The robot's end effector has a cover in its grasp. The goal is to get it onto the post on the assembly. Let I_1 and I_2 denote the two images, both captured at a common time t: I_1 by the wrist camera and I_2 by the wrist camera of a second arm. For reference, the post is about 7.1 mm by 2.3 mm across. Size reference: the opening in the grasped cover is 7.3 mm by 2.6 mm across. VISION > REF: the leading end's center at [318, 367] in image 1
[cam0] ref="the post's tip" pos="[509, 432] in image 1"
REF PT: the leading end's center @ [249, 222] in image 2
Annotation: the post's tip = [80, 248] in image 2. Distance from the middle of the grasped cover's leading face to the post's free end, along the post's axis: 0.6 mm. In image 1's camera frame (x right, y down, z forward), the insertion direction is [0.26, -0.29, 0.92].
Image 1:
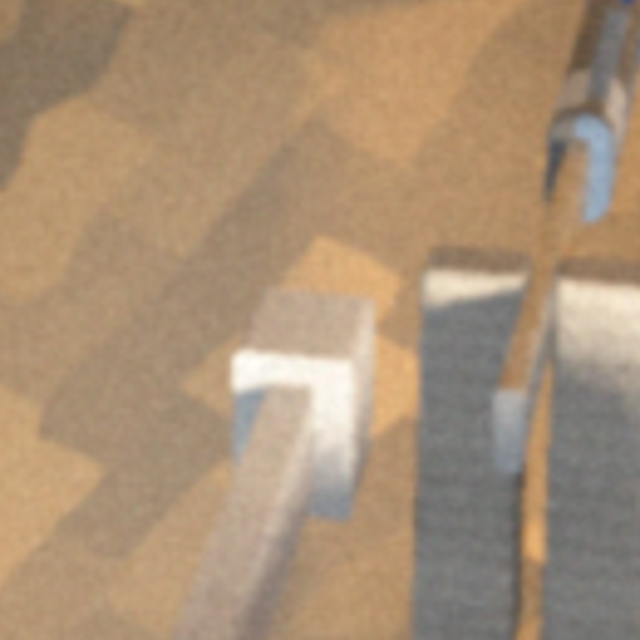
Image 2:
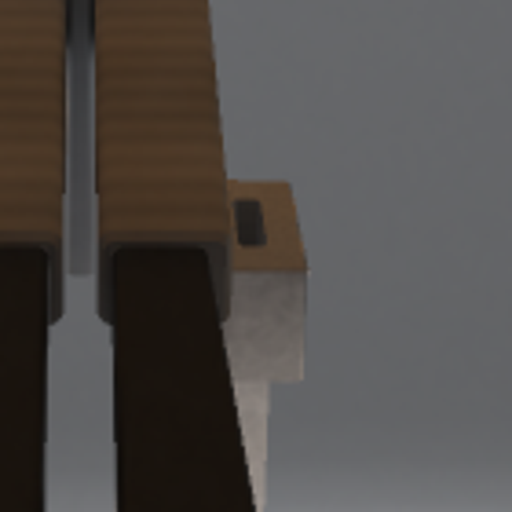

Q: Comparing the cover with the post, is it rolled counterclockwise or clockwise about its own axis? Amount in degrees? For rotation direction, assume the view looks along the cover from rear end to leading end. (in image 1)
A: 1° clockwise

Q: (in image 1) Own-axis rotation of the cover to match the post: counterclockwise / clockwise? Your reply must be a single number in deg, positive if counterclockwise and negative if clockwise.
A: 1

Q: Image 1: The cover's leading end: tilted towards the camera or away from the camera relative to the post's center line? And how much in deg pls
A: 3° towards

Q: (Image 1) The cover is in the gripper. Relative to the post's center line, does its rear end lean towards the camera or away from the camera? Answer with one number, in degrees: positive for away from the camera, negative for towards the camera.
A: 3

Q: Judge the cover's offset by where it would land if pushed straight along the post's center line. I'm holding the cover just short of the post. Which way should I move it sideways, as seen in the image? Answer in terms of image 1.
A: Right.

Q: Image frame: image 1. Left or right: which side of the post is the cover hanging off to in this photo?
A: left
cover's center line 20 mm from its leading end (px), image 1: [271, 497]
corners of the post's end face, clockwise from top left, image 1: [495, 390], [525, 393], [522, 473], [493, 470]
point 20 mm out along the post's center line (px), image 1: [477, 553]
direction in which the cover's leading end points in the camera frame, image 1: [0.24, -0.35, 0.91]
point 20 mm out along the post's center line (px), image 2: [80, 433]
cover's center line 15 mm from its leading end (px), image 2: [244, 366]
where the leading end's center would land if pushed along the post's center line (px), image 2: [249, 216]
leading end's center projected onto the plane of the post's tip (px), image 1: [319, 364]

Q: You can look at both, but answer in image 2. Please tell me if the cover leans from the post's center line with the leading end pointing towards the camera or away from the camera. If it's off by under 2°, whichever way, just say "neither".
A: away

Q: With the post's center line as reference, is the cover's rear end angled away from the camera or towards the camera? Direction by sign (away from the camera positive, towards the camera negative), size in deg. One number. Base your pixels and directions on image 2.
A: -4
